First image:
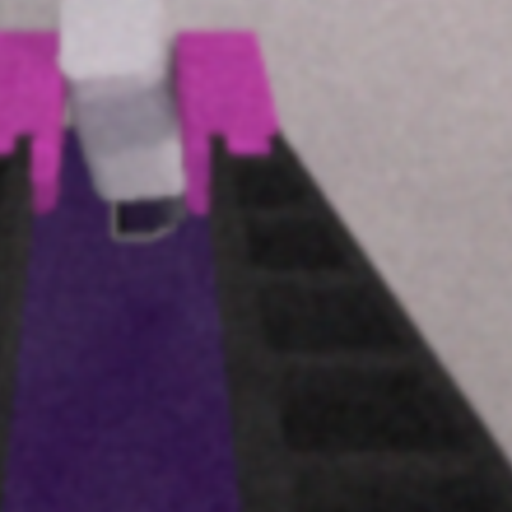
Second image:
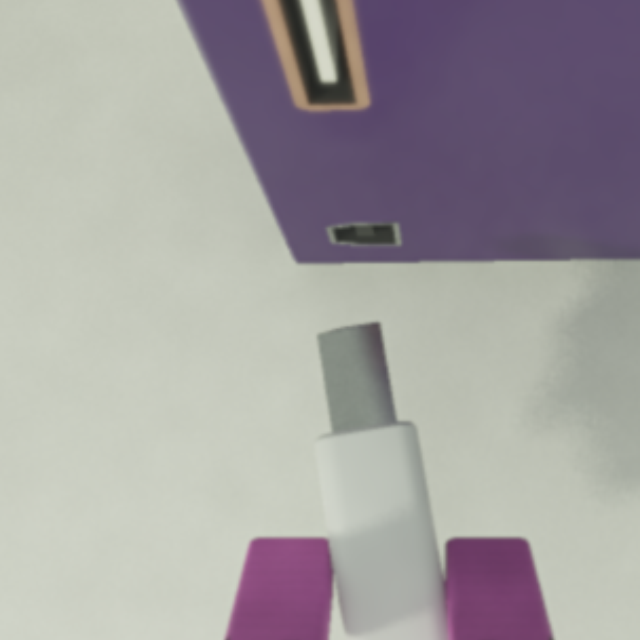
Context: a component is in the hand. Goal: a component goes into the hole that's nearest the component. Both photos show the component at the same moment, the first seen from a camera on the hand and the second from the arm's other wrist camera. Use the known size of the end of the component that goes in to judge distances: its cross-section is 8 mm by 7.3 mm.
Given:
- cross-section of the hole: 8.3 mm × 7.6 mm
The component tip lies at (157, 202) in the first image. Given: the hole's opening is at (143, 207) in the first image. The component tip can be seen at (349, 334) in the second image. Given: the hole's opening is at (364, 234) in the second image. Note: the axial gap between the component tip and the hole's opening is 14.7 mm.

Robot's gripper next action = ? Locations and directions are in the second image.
Swing the component's rear end 9.4° to the left and 2.1° away from the viewer, pivoting on its tip. Turn it 3.0° anticlockwise, as seen from its rear end. Shift the component 2 mm to the right and 8 mm away from the viewer. Then slide it straight in.
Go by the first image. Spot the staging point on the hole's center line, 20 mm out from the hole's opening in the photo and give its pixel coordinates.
(145, 118)
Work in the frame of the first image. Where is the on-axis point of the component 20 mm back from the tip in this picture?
(132, 109)
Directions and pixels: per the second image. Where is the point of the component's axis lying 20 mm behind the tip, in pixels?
(377, 507)
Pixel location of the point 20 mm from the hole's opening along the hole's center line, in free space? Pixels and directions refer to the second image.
(363, 393)
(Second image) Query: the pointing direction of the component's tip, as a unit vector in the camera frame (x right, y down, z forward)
[-0.16, -0.94, 0.31]
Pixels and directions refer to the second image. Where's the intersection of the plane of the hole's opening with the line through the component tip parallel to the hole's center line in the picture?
(350, 213)
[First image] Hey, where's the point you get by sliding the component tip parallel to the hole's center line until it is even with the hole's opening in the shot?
(155, 265)
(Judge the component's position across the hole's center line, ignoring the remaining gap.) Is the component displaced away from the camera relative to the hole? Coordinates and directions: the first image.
No
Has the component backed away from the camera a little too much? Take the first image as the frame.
No
